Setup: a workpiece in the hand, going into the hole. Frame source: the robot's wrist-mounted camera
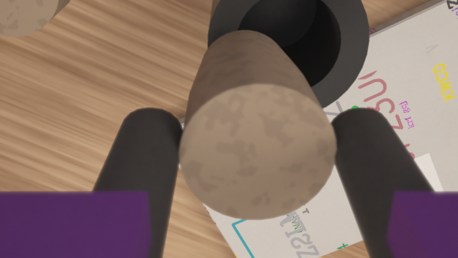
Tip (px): [243, 72]
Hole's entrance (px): [288, 44]
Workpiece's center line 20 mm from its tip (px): [249, 108]
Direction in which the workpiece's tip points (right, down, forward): [-0.04, -0.47, 0.88]
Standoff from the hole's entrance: 5 mm
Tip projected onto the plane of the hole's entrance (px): [243, 65]

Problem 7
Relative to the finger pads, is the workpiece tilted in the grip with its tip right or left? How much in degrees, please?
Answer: 2° left

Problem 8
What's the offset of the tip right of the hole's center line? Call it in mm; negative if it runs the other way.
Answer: -12

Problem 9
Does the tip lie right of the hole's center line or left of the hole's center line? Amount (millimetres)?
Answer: 12 mm left

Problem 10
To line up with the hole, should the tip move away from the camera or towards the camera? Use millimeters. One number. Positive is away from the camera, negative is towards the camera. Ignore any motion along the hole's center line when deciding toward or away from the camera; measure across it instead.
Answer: -3

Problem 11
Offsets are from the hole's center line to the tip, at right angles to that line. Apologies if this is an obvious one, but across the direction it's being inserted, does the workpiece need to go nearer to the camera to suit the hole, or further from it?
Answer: nearer

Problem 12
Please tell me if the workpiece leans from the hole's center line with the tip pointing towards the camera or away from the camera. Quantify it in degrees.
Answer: 2° towards

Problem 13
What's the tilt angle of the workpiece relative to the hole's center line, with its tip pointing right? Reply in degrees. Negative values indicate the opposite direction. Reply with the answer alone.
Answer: -2

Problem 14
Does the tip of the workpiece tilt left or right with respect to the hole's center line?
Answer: Left
